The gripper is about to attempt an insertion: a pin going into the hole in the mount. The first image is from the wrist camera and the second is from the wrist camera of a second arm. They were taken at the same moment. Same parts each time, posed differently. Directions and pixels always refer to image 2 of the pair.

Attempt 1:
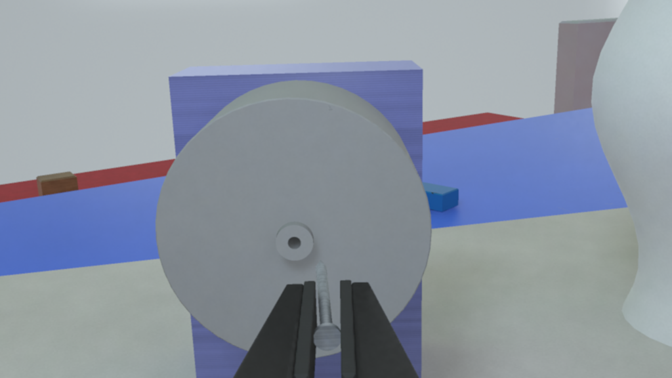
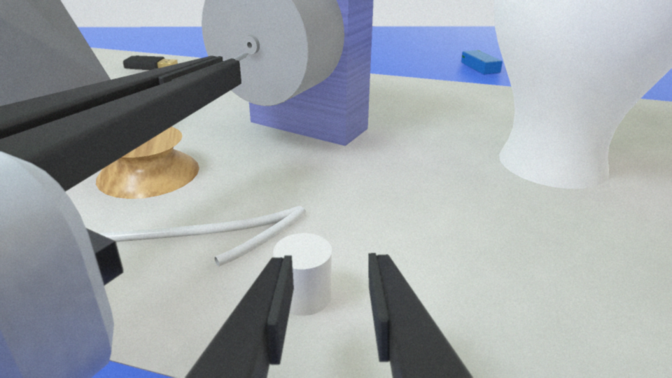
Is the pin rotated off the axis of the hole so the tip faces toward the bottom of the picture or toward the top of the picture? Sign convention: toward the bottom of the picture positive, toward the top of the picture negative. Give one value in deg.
-5
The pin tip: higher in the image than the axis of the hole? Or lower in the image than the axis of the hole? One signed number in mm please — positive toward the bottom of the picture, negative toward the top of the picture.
3.3
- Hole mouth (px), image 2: (249, 45)

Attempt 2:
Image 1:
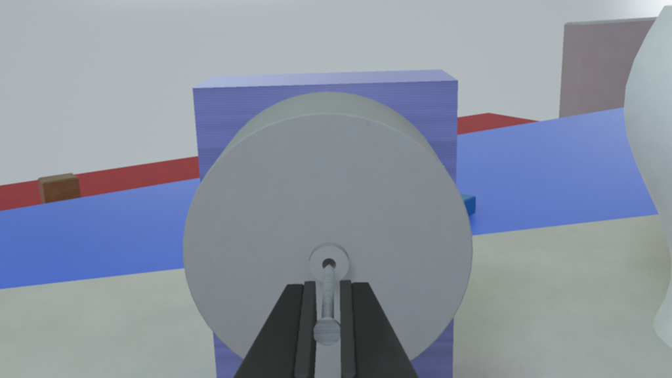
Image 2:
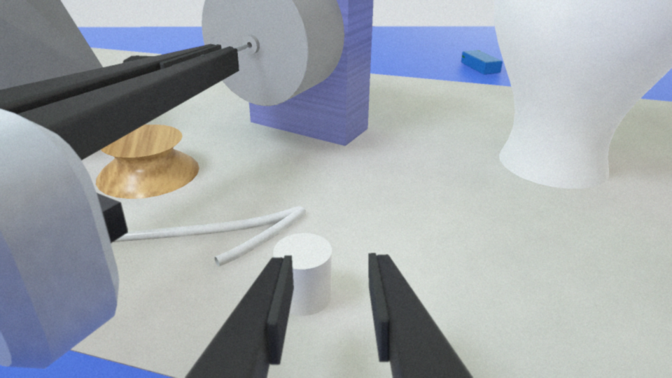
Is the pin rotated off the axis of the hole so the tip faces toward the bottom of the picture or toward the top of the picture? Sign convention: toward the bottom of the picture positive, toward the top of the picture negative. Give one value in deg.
0
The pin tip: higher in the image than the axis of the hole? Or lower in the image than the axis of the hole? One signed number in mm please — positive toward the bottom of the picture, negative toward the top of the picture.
0.0
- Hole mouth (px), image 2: (249, 45)

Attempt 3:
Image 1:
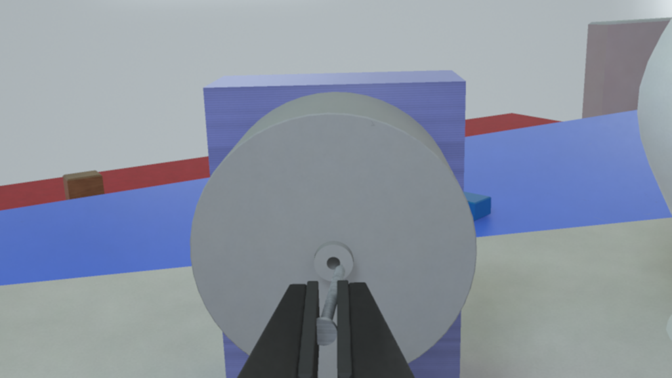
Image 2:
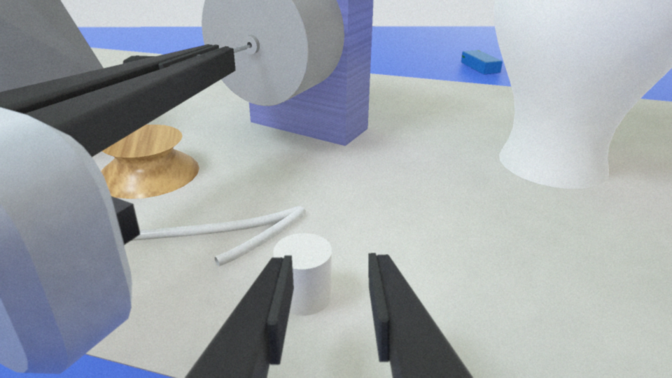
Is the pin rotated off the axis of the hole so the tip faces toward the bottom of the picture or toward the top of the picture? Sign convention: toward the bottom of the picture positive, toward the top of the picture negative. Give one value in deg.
2
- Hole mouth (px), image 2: (249, 45)

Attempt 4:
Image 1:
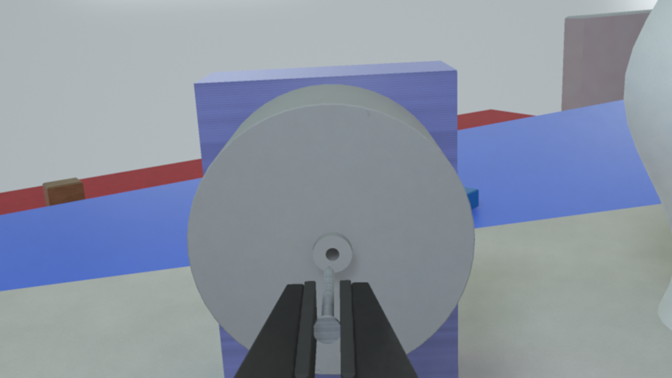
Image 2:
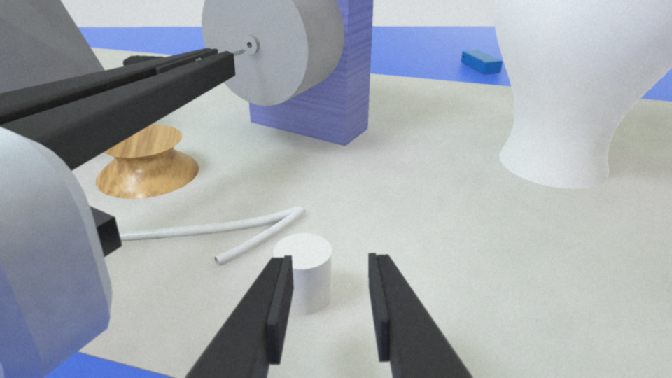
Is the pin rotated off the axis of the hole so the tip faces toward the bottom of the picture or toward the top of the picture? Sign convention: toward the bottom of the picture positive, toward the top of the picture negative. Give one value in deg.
1
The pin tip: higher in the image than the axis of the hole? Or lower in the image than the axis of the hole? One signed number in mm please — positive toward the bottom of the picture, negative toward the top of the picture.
1.6
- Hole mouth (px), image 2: (249, 45)
